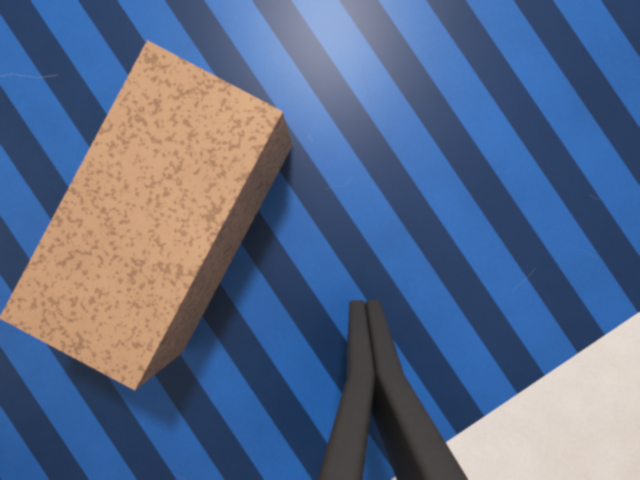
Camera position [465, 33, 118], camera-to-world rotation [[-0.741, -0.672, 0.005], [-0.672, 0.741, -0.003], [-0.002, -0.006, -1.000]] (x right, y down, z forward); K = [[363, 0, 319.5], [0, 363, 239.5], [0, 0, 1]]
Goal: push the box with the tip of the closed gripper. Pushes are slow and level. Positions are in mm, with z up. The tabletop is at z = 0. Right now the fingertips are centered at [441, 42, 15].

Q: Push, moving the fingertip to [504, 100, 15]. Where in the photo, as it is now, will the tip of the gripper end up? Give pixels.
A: [59, 324]

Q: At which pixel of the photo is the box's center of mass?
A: [167, 218]

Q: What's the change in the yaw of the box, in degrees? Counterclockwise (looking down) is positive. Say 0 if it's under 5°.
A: -38

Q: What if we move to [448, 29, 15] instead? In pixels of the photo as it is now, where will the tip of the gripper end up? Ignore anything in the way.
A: [376, 269]

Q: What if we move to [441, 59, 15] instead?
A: [322, 368]

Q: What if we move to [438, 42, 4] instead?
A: [365, 320]
